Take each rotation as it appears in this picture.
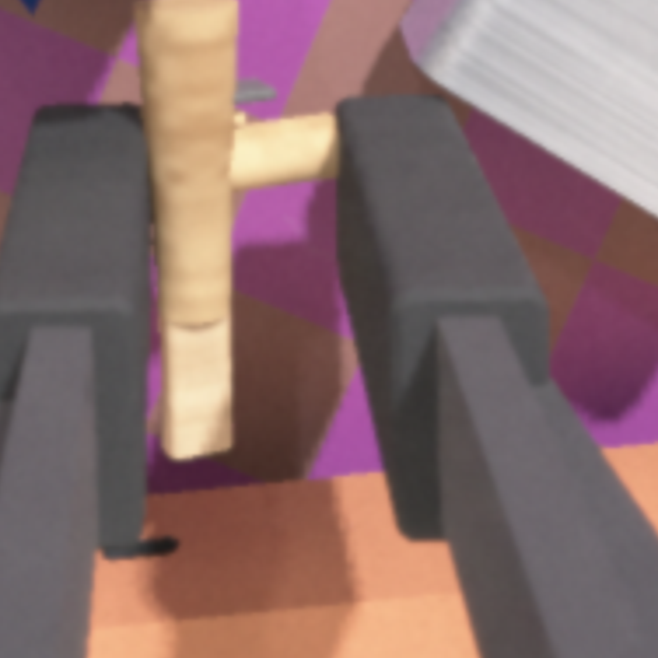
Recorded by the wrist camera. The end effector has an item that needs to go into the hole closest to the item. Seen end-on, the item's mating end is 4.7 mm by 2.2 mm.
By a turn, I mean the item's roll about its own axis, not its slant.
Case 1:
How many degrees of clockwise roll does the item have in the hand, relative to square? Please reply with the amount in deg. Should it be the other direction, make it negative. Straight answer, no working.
-21

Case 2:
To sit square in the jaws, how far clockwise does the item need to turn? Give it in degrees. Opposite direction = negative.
21
